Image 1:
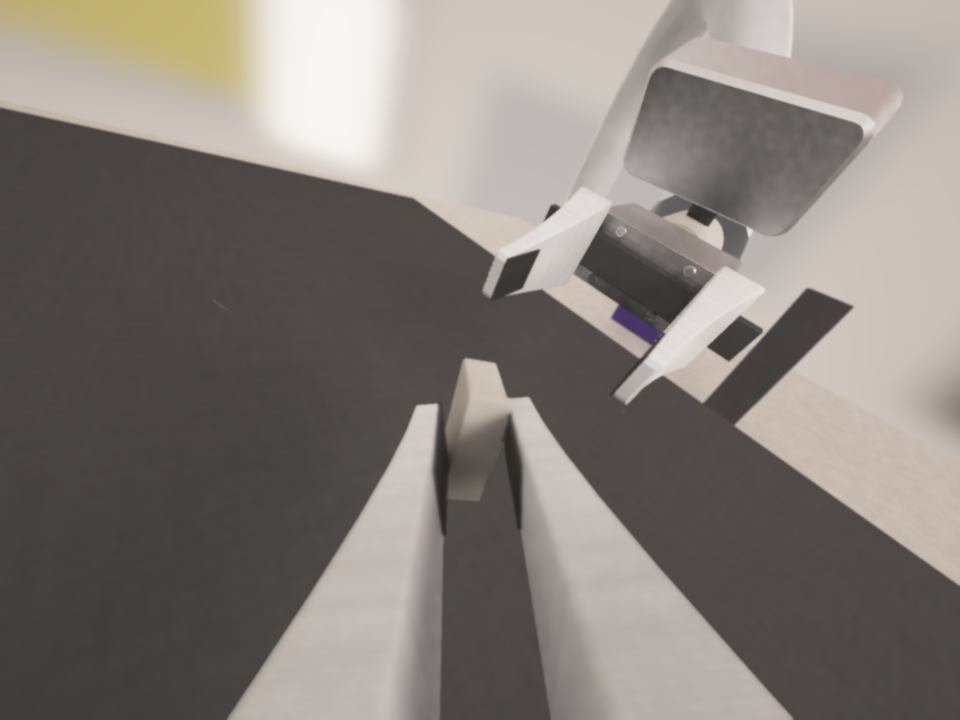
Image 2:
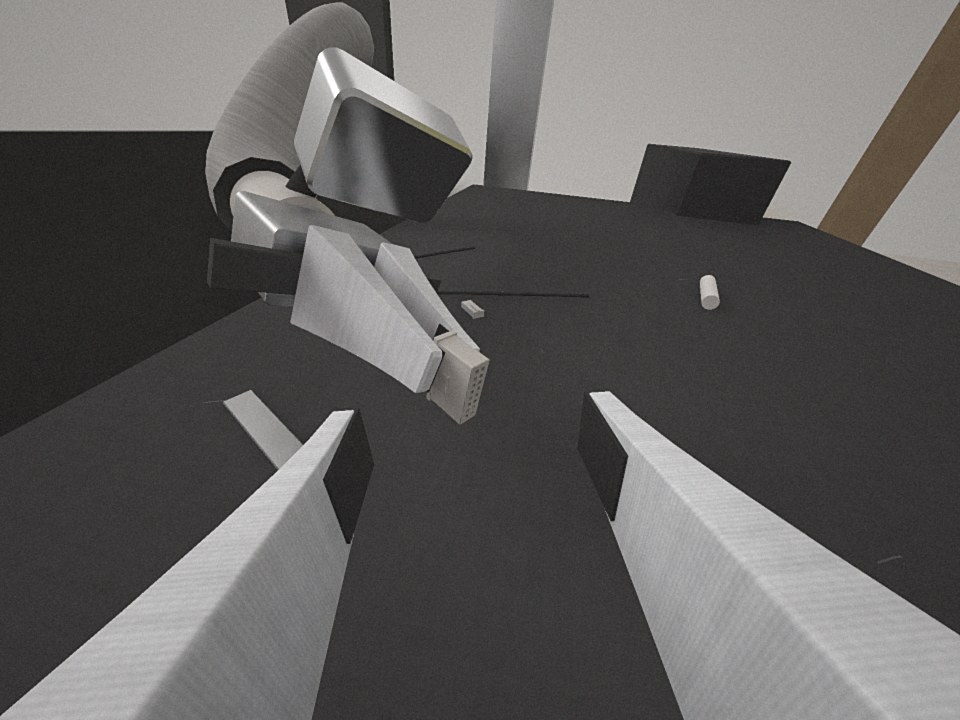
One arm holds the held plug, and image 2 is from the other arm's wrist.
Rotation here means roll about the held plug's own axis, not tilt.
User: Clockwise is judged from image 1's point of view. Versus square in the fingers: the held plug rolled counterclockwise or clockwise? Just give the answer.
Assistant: Clockwise
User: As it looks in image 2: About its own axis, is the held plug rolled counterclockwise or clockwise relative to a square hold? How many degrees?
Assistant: 17 deg counterclockwise
